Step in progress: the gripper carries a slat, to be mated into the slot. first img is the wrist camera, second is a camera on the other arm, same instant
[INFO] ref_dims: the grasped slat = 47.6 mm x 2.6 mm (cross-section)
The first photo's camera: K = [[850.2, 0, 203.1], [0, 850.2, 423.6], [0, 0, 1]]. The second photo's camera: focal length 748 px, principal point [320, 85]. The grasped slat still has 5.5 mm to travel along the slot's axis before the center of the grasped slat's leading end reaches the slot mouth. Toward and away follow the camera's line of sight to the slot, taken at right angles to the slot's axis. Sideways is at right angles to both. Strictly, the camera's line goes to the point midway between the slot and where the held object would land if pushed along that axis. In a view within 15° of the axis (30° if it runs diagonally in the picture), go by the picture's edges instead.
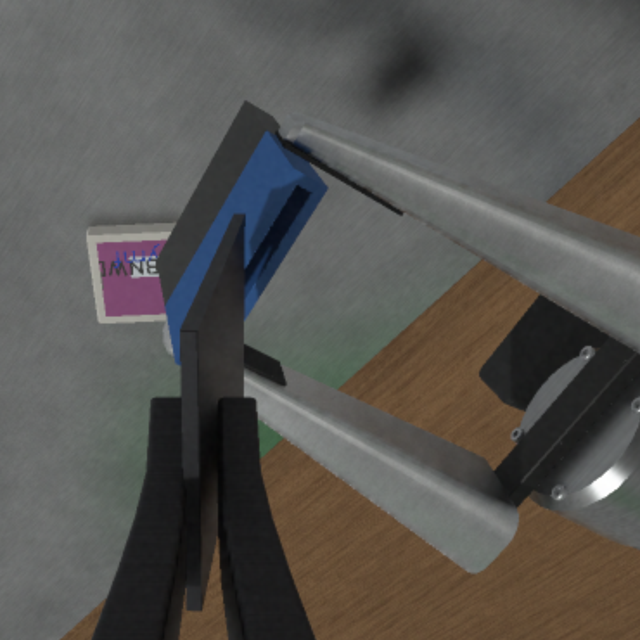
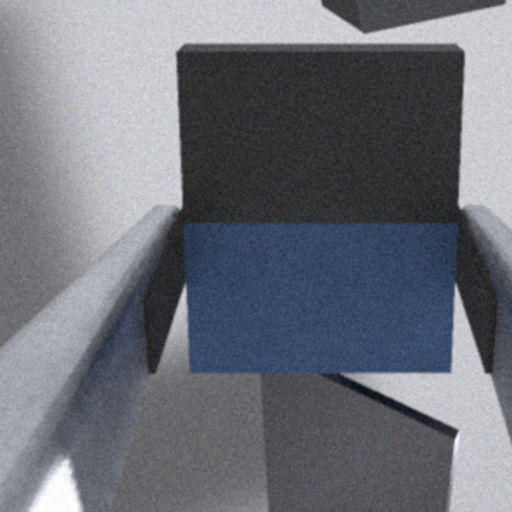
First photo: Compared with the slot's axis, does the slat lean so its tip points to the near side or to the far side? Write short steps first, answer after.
Tip at [238, 315]
50 mm back along its center line: [214, 400]
If it were straight, that would be at [279, 432]
The difference has a component of 47.1 px to the near side
At about 4.52 px/mm, that's 47.1 / 4.52 = 10.4 mm
Its tail end leans asin(10.4 / 50) = 12° that way, so its tip points to the far side
Answer: Far side
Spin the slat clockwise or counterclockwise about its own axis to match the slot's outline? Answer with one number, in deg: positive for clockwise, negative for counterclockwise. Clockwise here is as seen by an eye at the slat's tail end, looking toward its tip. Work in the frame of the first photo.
30
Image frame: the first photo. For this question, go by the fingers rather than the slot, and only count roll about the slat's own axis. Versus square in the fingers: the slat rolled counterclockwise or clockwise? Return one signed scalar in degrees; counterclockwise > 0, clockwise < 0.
1
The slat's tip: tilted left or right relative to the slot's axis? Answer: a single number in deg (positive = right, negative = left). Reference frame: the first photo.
10
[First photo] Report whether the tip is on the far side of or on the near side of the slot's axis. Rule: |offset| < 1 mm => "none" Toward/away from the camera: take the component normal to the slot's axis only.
Far side
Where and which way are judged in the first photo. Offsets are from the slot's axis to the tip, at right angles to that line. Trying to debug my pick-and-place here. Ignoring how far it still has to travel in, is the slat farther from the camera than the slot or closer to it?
Farther
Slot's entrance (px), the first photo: [248, 280]
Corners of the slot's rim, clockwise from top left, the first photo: [297, 185], [311, 193], [204, 365], [190, 359]
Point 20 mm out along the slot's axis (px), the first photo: [263, 316]
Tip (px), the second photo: [353, 384]
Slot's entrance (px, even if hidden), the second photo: [320, 360]
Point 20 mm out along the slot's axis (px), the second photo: [320, 441]
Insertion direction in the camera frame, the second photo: [0.00, -0.98, -0.22]
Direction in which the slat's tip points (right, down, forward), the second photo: [0.00, -0.88, -0.48]
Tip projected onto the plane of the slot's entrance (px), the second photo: [353, 361]
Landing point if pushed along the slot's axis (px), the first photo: [235, 305]
